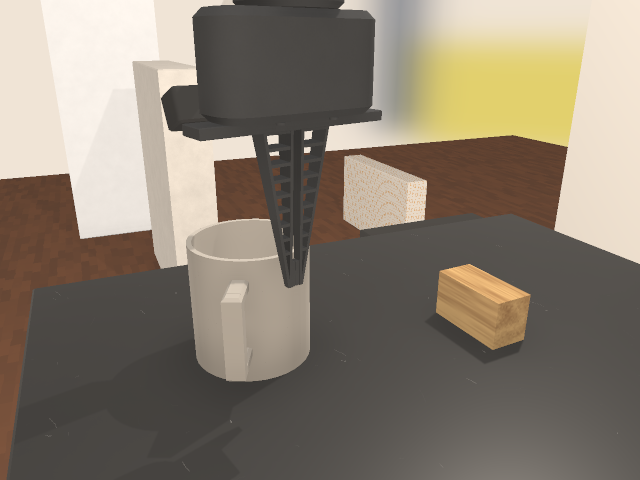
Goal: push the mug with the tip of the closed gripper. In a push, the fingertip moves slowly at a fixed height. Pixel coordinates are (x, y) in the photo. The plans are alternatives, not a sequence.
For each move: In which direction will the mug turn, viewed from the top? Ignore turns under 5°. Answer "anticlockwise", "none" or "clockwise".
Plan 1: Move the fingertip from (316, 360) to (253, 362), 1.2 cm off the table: clockwise
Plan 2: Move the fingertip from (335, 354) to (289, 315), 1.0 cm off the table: anticlockwise
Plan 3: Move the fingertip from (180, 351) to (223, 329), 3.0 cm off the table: none
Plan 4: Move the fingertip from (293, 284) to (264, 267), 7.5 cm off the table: none
